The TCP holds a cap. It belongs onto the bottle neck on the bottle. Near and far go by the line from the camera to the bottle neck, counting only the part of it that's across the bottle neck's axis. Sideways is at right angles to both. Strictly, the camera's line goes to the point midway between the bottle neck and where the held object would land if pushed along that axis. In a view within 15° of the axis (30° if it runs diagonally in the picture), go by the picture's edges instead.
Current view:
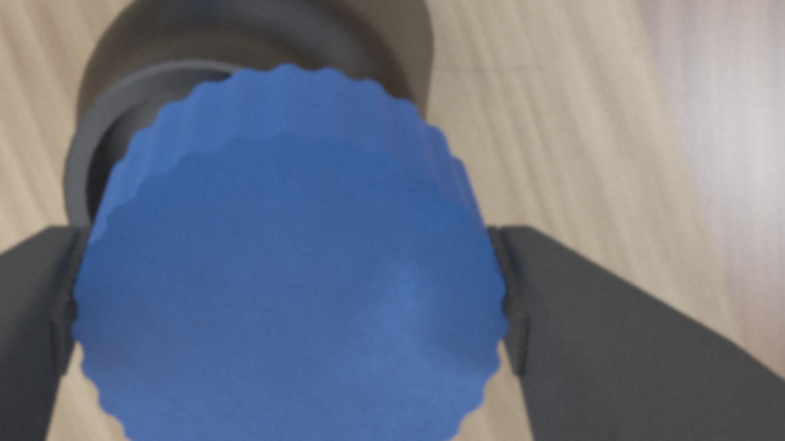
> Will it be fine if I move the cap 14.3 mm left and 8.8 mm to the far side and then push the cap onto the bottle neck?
Not yet. Swing the cap's tail end 11 deg left, pivoting on its leading end. Then make that move, and push it straight on.
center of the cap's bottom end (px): [289, 239]
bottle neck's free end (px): [202, 205]
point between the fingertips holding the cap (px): [289, 250]
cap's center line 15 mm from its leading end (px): [289, 301]
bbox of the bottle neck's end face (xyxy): [65, 68, 345, 334]
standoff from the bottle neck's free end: 13.7 mm
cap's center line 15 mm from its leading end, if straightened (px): [270, 290]
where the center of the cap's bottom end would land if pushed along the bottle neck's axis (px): [304, 201]
